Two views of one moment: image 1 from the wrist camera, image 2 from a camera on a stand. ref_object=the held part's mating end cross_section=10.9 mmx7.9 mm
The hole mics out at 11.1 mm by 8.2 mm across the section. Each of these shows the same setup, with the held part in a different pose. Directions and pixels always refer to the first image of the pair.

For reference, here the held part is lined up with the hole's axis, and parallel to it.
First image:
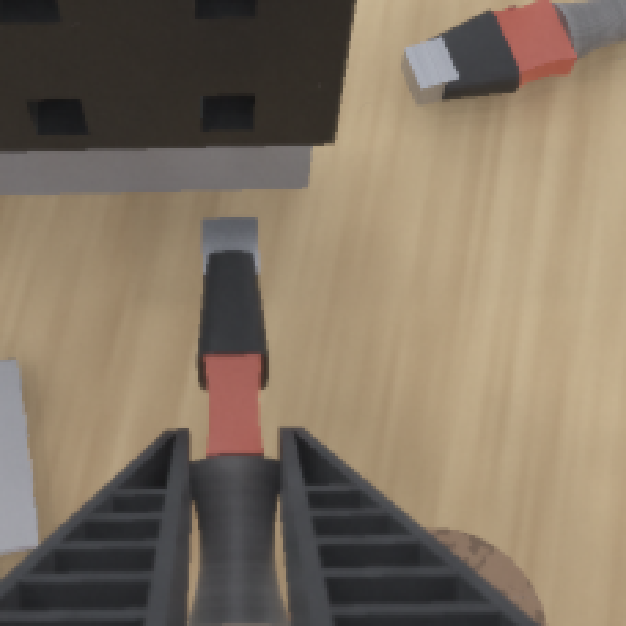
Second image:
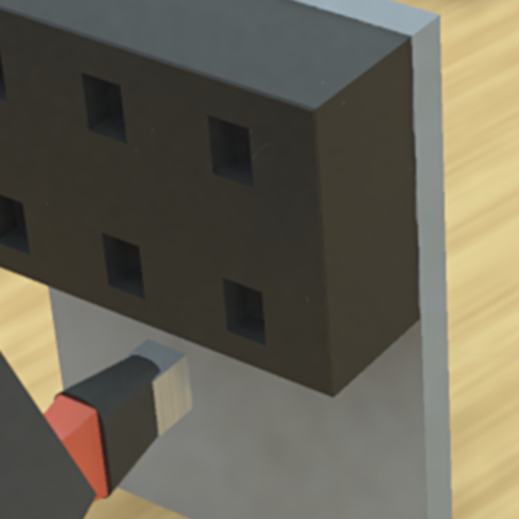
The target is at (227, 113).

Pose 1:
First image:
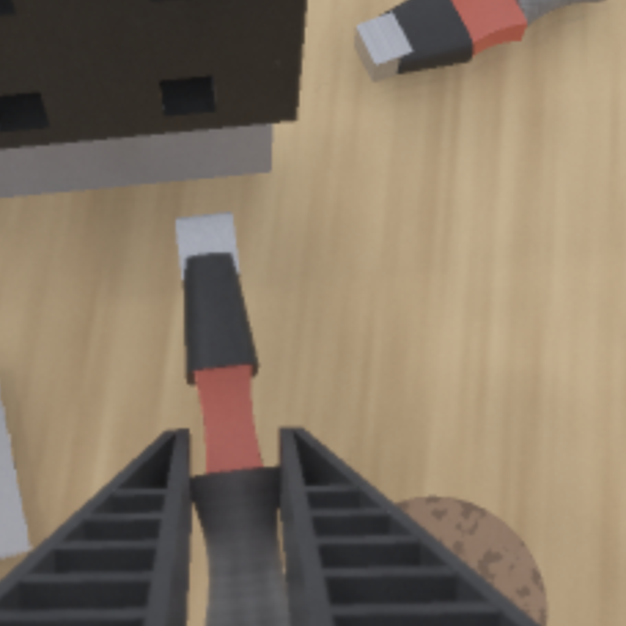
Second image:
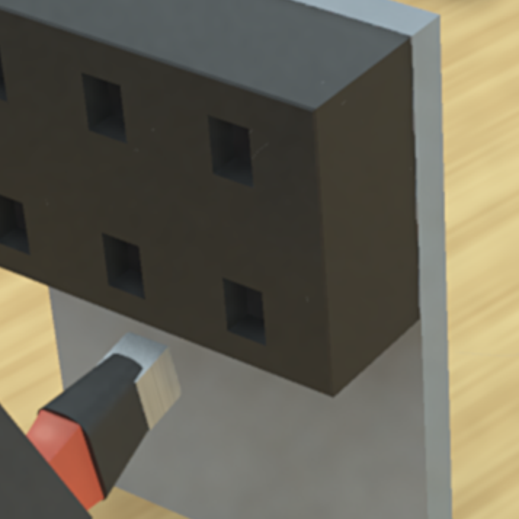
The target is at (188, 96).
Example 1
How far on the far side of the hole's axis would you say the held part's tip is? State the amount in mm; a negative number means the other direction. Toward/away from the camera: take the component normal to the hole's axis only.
-5

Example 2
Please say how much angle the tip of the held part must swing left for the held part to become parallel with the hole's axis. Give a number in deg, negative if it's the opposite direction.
-1

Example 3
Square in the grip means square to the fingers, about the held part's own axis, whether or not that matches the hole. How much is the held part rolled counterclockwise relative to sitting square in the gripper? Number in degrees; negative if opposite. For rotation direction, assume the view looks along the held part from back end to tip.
-1

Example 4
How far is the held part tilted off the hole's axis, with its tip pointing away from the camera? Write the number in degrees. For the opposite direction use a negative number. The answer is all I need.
-10

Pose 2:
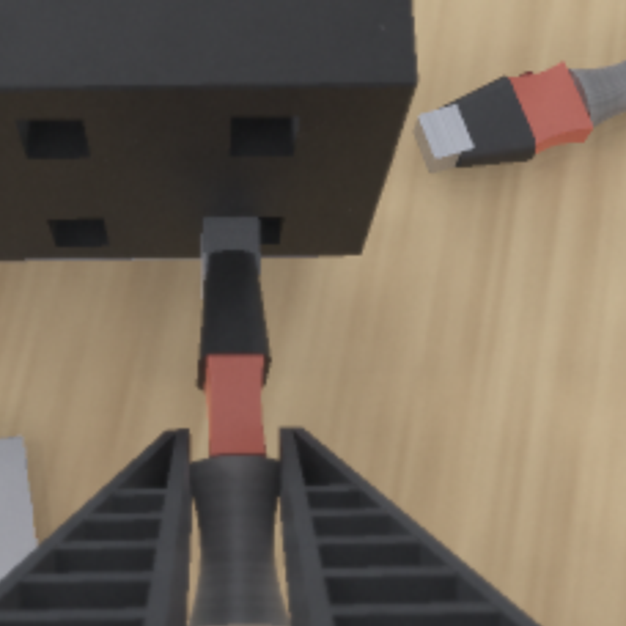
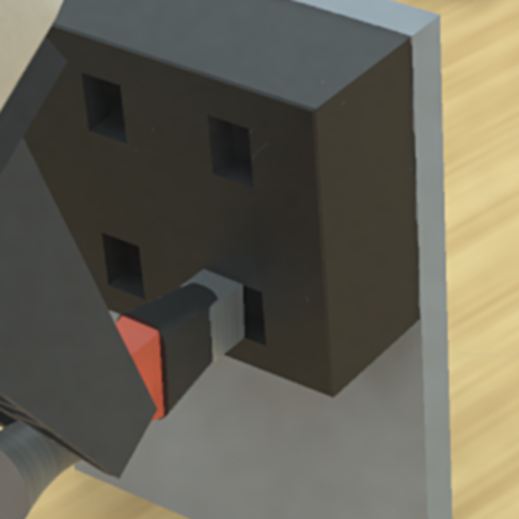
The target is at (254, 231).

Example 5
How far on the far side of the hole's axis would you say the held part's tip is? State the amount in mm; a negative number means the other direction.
-1

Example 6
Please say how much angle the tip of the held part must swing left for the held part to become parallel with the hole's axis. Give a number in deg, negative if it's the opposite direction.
0

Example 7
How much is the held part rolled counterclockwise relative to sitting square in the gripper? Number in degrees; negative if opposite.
-3

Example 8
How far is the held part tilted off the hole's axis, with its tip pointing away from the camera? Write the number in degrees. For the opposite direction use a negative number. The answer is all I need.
+2

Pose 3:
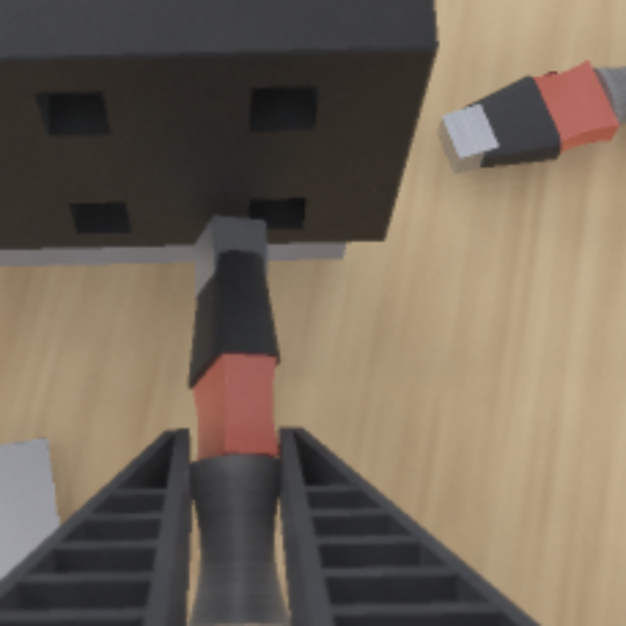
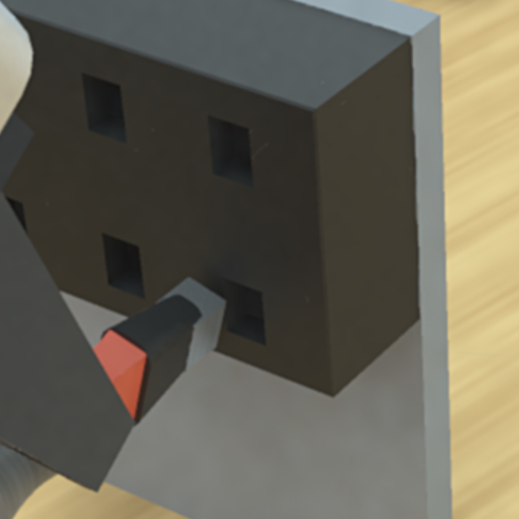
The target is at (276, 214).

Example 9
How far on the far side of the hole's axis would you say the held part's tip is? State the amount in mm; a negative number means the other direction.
+1

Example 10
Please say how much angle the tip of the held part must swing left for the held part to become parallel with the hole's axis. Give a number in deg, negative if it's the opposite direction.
0

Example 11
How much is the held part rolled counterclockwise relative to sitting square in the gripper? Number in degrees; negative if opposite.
-16

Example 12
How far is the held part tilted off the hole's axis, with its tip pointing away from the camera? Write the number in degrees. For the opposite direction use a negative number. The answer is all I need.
0

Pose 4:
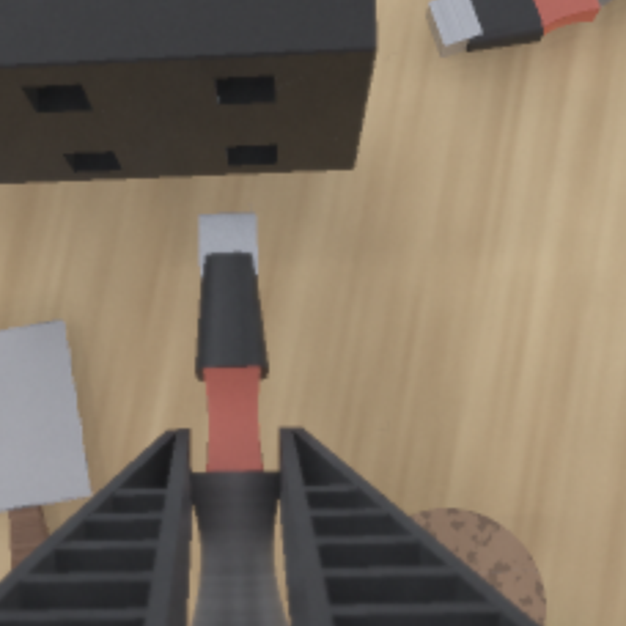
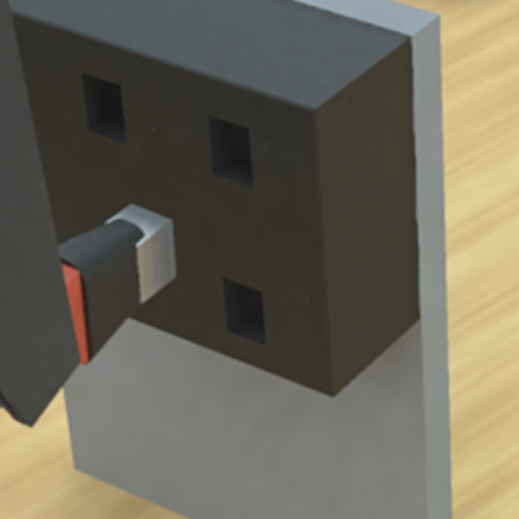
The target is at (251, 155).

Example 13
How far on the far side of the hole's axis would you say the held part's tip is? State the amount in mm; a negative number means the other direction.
-23

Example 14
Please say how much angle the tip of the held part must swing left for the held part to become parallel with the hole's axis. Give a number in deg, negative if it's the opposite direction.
0

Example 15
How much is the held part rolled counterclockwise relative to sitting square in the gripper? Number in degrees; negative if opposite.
0

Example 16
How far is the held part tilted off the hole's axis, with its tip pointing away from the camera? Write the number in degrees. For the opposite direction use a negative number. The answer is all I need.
0

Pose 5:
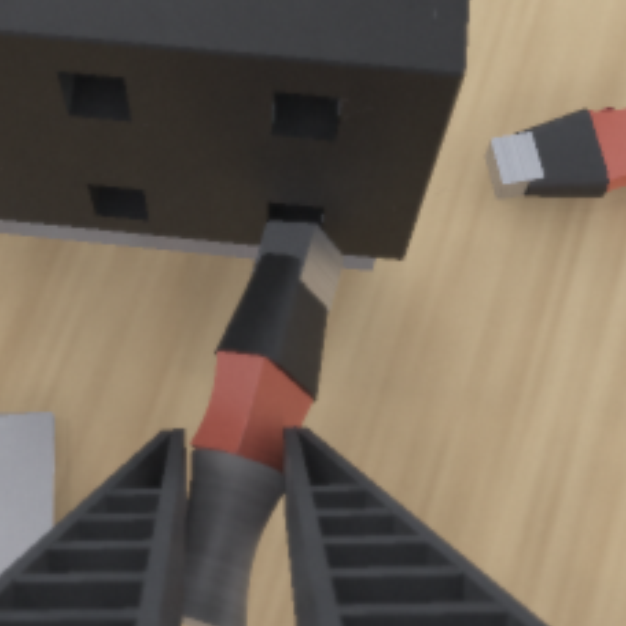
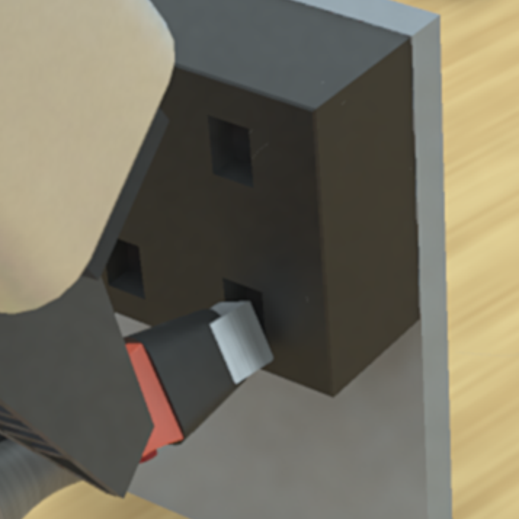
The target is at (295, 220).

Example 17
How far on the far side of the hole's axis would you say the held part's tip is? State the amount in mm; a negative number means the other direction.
+2

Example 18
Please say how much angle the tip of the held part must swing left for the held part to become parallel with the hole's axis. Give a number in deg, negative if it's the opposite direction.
+10

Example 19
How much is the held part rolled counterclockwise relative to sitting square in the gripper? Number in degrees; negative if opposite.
+27

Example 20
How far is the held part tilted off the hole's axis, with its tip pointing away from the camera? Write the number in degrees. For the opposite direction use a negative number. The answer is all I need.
-1
